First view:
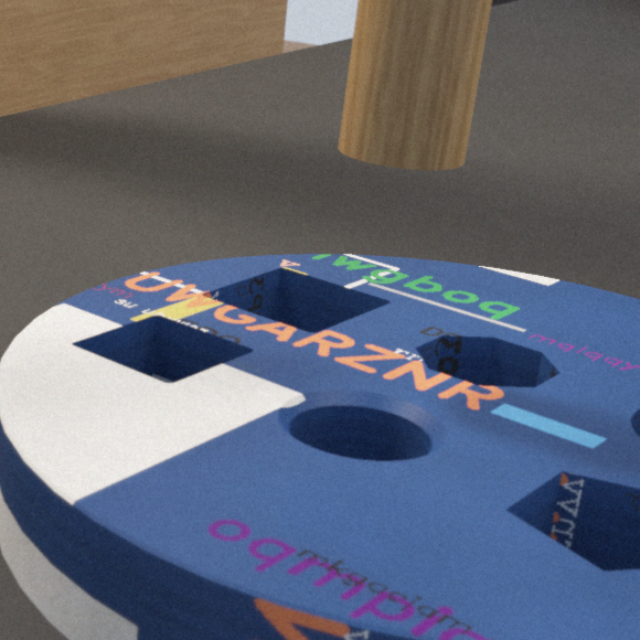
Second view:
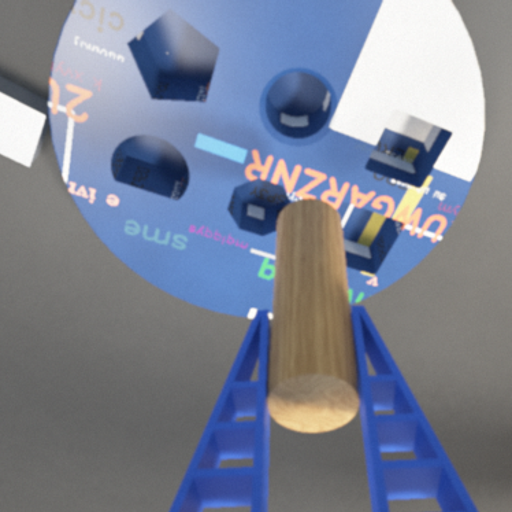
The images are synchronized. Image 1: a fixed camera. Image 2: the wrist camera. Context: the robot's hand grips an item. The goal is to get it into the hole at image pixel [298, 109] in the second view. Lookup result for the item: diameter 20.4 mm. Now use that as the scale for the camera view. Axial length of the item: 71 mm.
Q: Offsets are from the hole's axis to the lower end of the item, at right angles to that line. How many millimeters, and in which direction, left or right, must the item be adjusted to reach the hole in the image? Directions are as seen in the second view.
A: 1.6 mm, left
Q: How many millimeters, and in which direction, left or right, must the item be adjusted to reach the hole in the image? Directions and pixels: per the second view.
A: 1.6 mm, left
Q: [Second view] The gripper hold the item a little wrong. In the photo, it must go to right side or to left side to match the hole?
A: Left side
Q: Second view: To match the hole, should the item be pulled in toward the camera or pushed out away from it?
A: Pulled in
